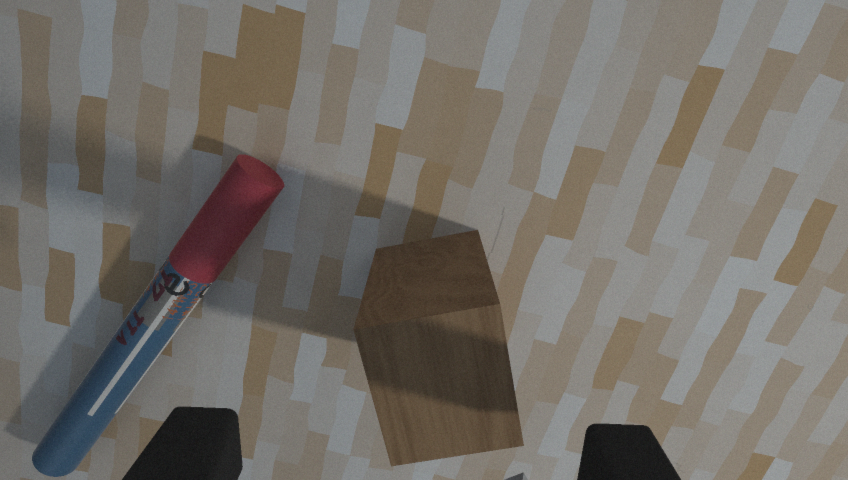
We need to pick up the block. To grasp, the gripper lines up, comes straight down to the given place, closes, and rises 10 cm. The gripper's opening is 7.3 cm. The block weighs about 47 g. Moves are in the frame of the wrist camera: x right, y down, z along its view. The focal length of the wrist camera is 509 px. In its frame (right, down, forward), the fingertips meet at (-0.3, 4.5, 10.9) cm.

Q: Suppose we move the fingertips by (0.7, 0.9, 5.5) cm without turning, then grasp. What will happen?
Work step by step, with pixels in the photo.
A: Open fingertips: (323, 402) and (549, 411)
Their height above the table: 2.3 cm
Way in: clear.
The fingers overlap it by 3.2 cm from their tips.
They meet a corner or a slope.
That's too steep for friction to hold.
Answer: It slips out as the fingers close.
